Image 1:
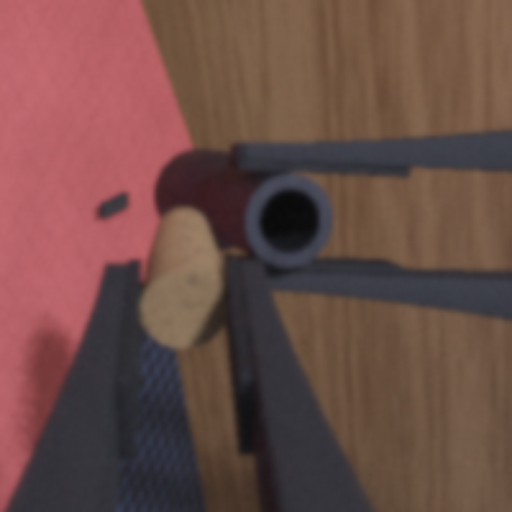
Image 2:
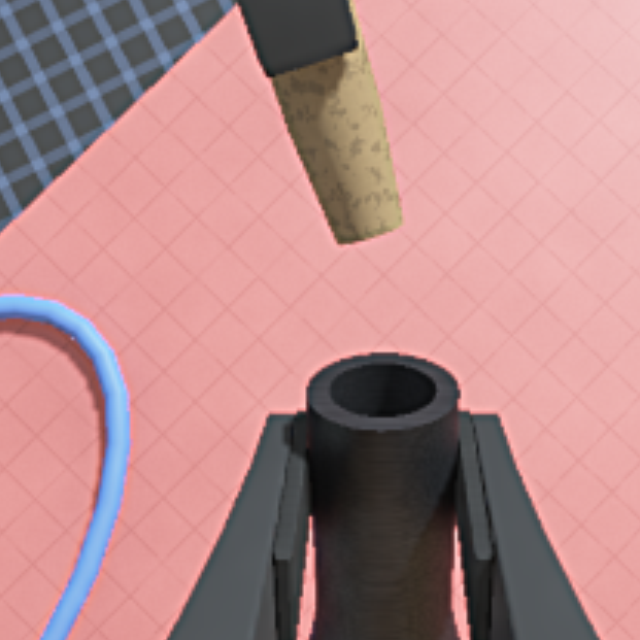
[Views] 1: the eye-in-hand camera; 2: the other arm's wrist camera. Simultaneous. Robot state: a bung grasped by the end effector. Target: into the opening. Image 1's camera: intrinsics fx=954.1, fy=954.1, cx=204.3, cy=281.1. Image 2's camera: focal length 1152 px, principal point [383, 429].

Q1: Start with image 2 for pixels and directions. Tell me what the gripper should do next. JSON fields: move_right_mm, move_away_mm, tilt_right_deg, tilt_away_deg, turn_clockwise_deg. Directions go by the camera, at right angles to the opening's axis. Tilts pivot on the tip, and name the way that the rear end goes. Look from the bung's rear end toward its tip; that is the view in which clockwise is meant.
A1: {"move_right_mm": 1.5, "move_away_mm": -26.3, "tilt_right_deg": 17, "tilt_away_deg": -13, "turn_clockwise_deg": 0}
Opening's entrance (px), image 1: [290, 220]
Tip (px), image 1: [183, 232]
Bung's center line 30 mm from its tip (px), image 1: [184, 301]
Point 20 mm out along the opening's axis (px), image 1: [326, 231]
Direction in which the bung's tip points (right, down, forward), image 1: [-0.03, -0.43, 0.90]
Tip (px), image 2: [370, 233]
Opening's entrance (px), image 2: [382, 389]
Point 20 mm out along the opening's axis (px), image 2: [382, 246]
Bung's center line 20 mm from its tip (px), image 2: [327, 95]
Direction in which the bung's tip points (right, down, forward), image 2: [0.29, 0.90, 0.32]
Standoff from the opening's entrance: 10.7 mm
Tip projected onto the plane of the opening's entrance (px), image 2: [371, 300]
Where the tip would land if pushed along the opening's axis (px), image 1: [170, 226]
